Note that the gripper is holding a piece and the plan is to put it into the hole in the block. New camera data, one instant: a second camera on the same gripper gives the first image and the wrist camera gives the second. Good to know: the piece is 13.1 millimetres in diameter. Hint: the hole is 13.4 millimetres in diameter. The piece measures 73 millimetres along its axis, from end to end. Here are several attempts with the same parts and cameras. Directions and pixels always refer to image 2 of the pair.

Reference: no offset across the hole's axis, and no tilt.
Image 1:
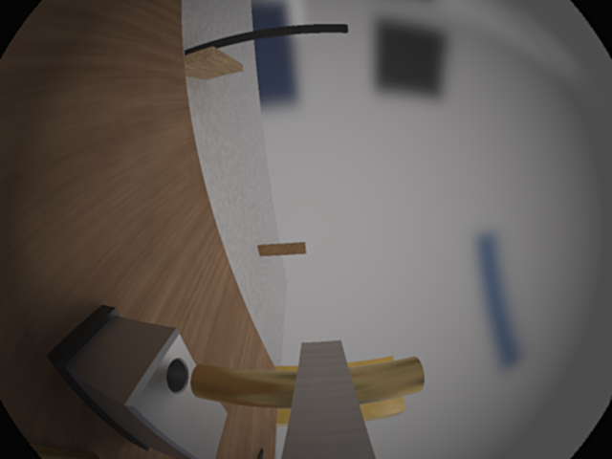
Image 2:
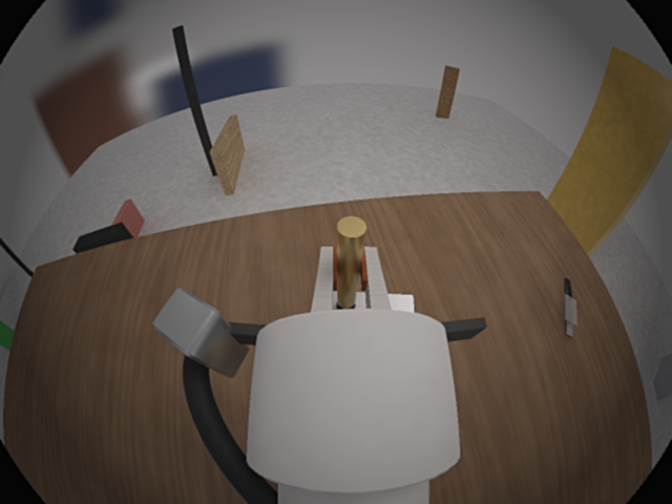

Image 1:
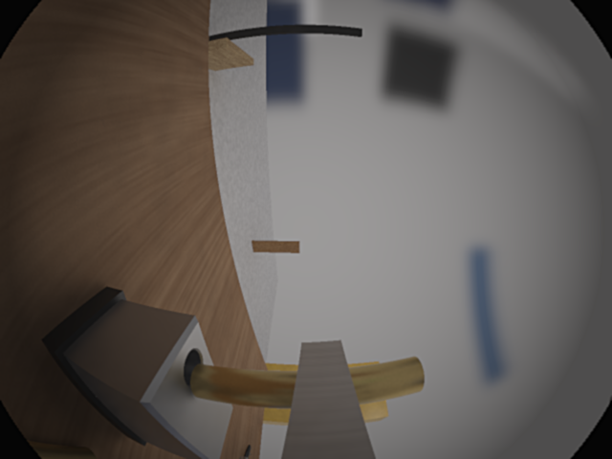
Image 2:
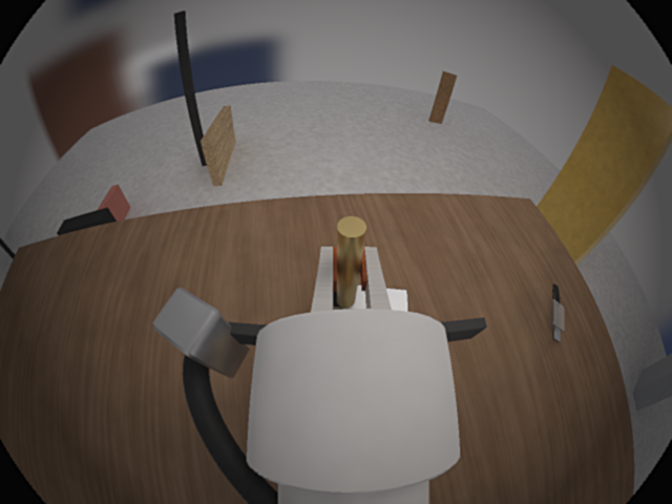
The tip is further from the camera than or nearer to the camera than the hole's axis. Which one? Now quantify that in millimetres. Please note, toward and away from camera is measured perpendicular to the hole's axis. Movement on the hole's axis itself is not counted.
0 mm
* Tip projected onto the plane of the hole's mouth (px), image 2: (346, 300)

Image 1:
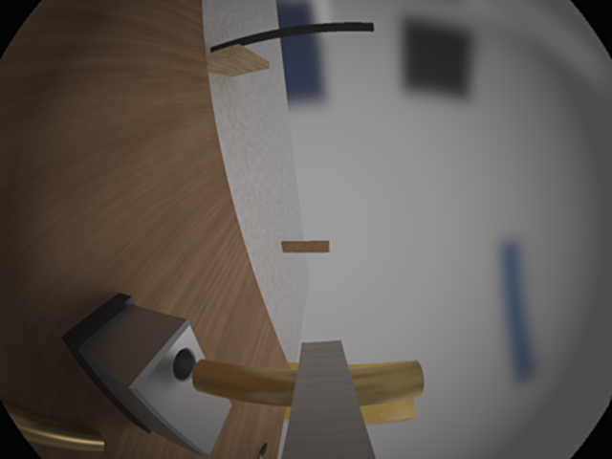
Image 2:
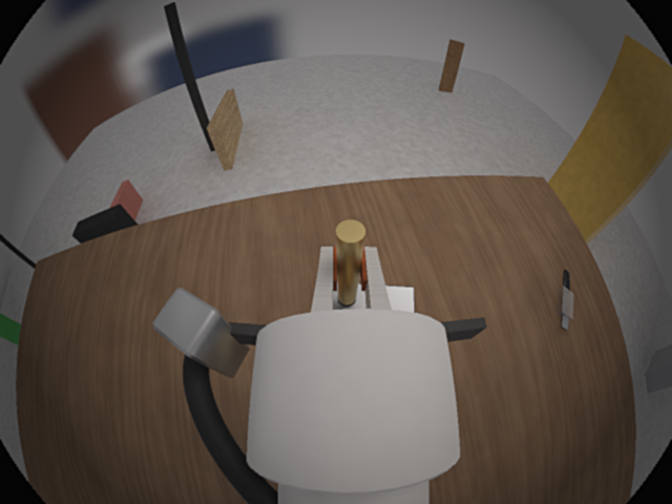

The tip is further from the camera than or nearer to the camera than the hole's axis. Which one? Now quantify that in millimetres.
2 mm nearer
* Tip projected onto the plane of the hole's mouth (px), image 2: (346, 300)

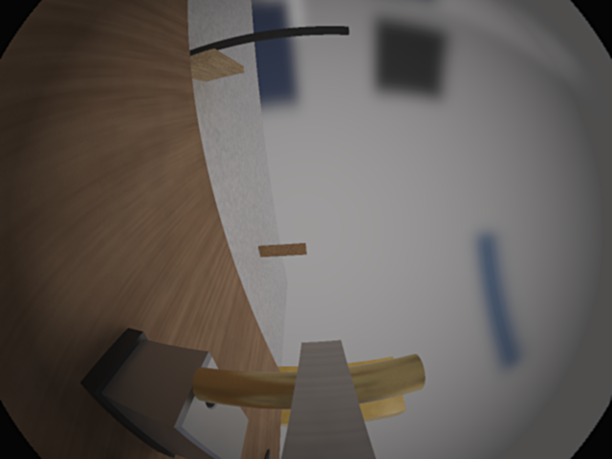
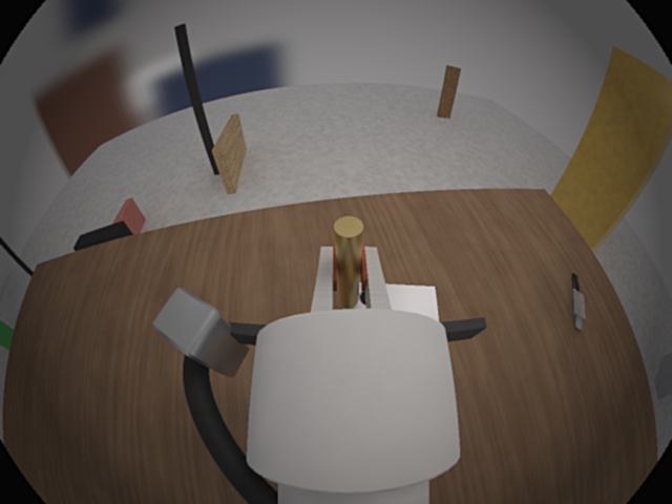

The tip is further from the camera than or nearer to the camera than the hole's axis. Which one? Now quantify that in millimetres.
6 mm nearer
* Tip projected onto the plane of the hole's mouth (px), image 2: (348, 301)

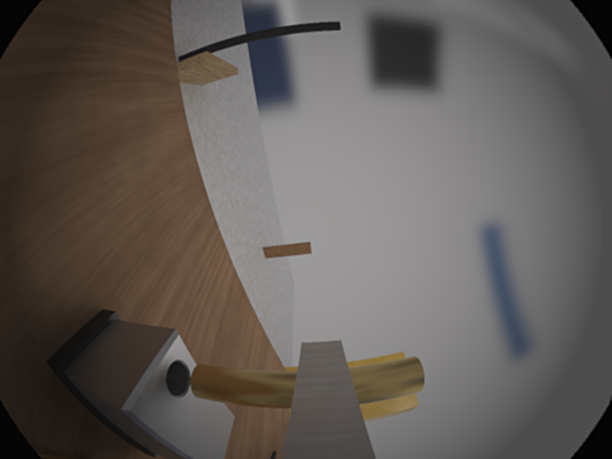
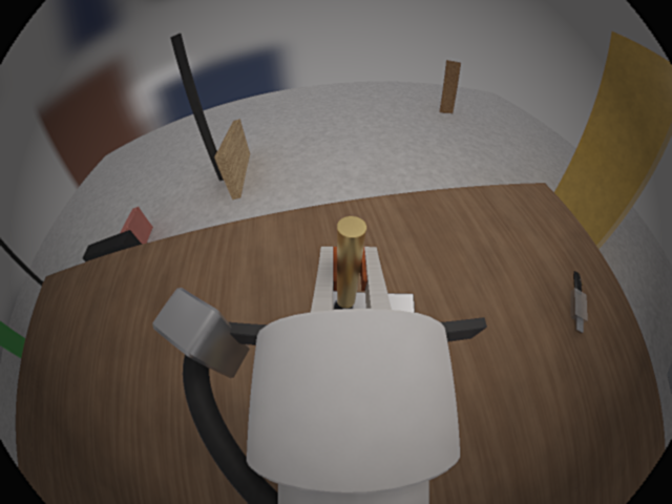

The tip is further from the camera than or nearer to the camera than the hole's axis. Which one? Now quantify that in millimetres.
2 mm further
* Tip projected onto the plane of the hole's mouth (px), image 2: (346, 303)
